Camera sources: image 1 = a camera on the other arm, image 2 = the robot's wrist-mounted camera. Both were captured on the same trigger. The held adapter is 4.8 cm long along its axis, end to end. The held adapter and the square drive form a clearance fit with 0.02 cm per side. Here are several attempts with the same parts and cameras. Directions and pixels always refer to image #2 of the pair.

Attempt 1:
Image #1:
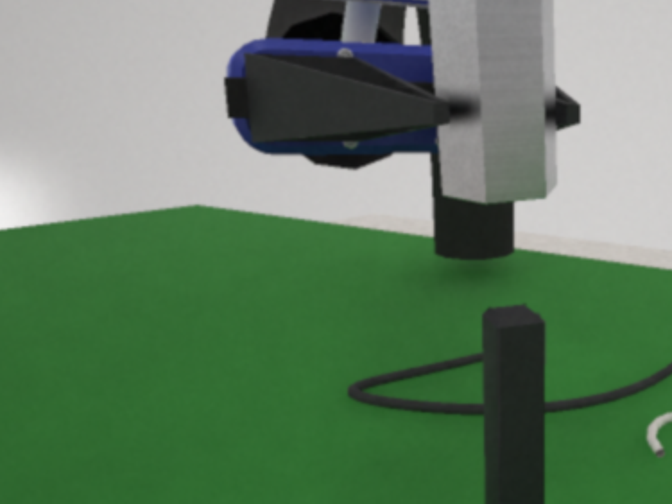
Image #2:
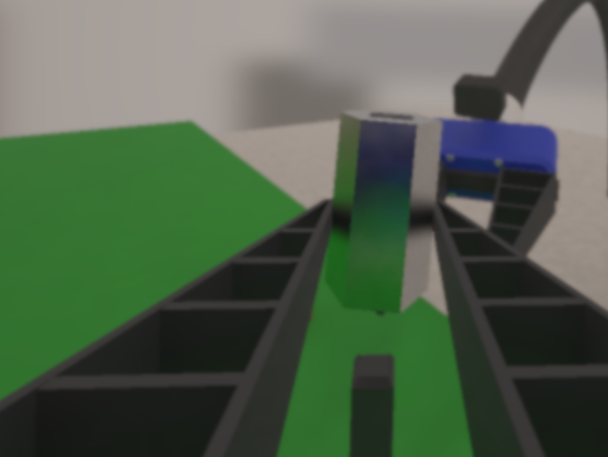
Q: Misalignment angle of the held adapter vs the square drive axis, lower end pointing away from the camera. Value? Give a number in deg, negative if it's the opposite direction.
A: -4
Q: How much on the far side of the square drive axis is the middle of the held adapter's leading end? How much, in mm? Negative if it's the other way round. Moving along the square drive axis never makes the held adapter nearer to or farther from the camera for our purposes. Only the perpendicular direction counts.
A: -7.6
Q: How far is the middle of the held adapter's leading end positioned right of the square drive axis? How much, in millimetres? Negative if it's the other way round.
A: 0.0
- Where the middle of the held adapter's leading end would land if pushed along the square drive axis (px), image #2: (373, 385)

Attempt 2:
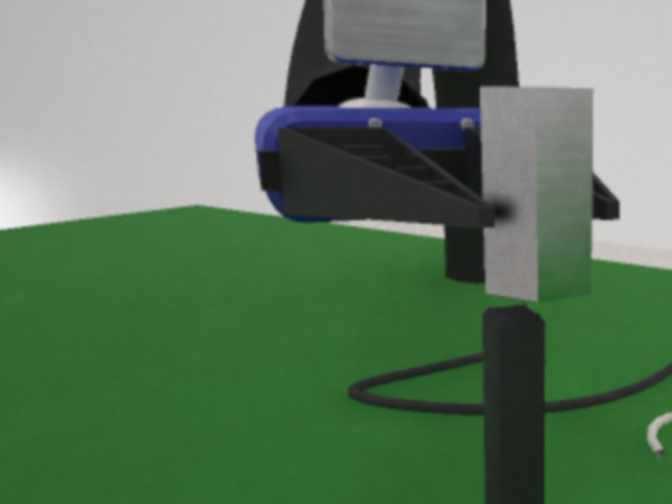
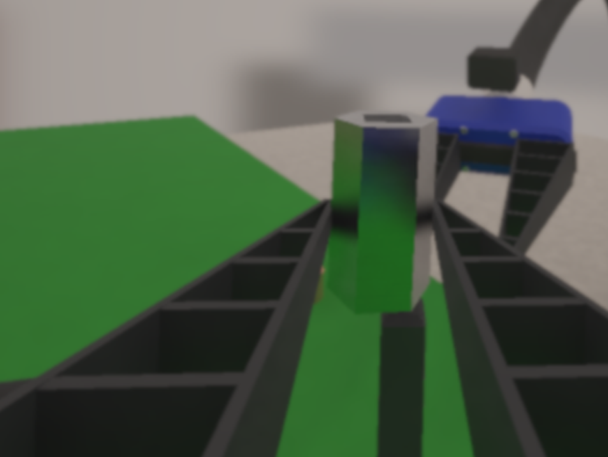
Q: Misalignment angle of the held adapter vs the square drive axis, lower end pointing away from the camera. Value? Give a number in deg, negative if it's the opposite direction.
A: -1
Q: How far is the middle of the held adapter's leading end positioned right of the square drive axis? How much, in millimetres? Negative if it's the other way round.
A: -7.0
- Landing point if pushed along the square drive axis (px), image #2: (378, 305)

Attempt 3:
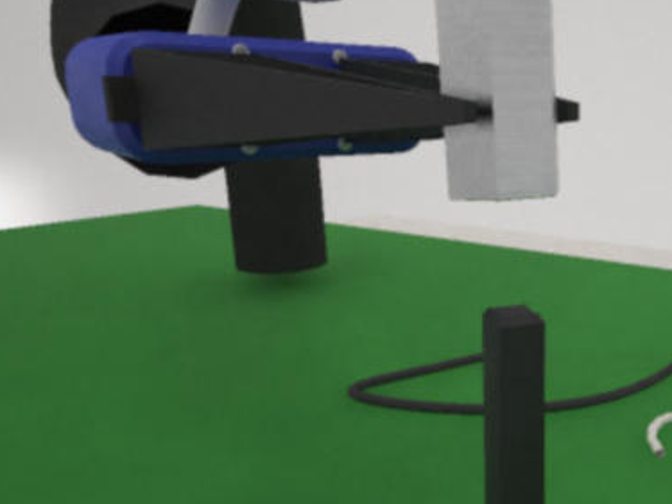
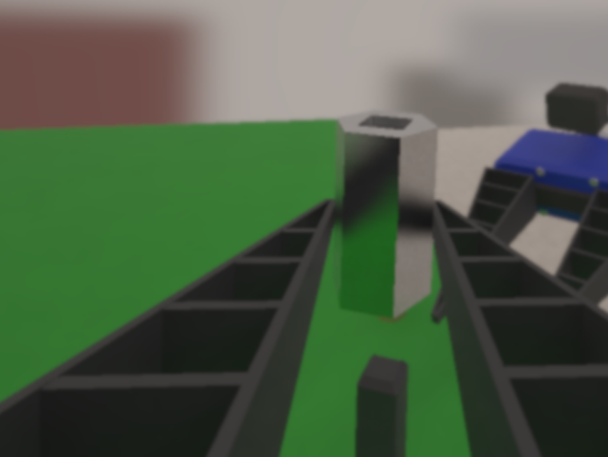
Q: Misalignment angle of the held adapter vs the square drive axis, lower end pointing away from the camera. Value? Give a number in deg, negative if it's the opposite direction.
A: 4
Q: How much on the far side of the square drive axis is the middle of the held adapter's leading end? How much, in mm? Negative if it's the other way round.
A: -4.6
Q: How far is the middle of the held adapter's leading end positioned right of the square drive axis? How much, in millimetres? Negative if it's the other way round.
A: -1.7
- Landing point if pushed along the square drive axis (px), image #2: (377, 379)

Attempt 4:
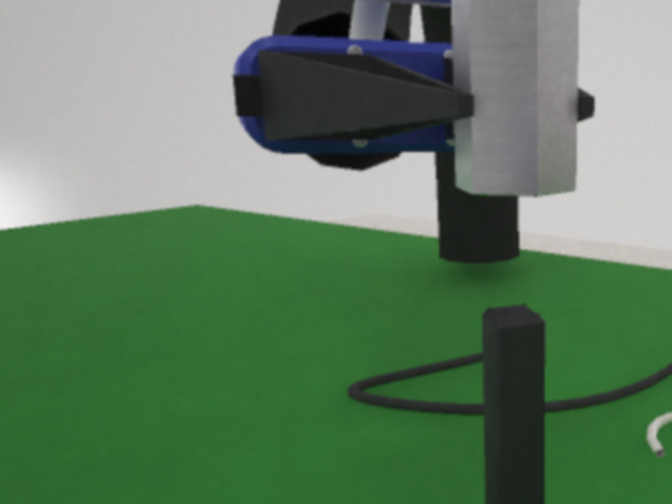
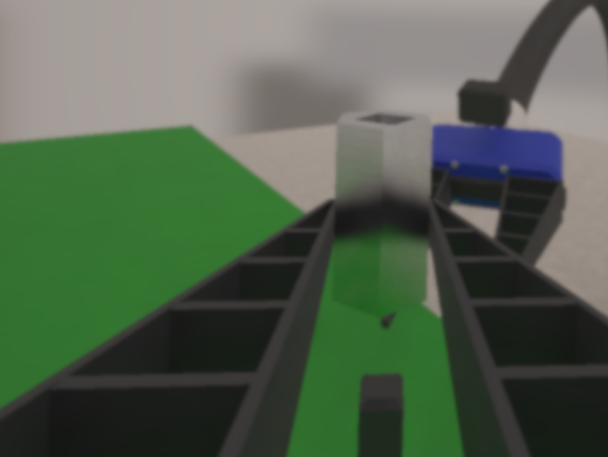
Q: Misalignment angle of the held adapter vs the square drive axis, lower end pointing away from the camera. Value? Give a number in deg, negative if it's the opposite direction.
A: 0
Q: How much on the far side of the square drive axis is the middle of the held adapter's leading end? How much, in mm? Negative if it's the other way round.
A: -1.0
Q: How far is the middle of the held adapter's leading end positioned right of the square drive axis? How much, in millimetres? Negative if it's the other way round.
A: -1.2
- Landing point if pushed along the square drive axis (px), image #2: (377, 388)

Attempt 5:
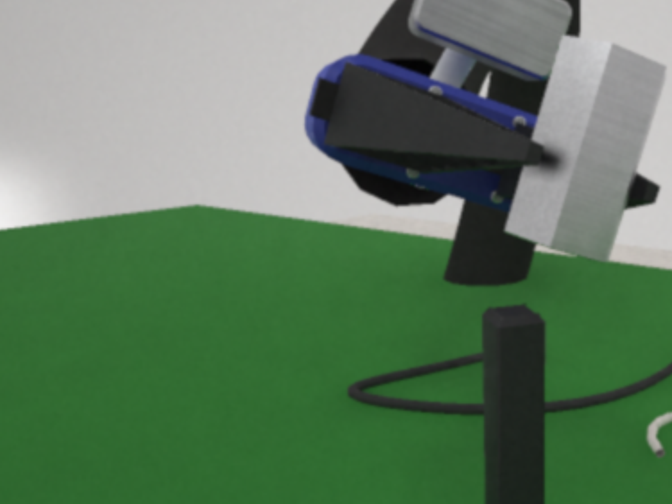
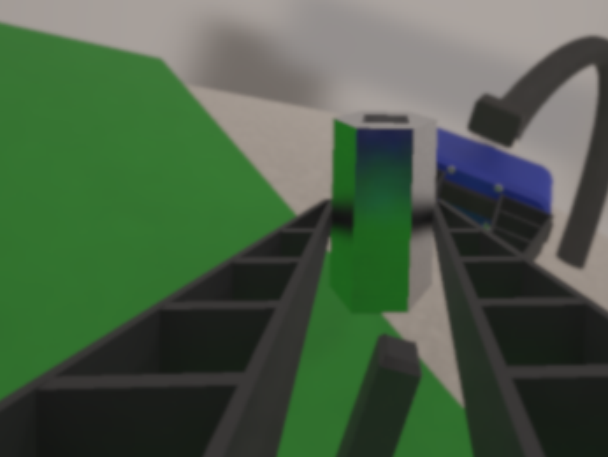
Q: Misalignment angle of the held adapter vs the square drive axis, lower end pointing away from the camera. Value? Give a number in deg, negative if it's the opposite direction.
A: 5
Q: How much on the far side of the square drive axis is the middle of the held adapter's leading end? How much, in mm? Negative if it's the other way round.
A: -2.7
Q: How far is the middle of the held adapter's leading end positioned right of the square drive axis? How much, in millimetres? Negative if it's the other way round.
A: -11.5
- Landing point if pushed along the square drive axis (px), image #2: (362, 336)
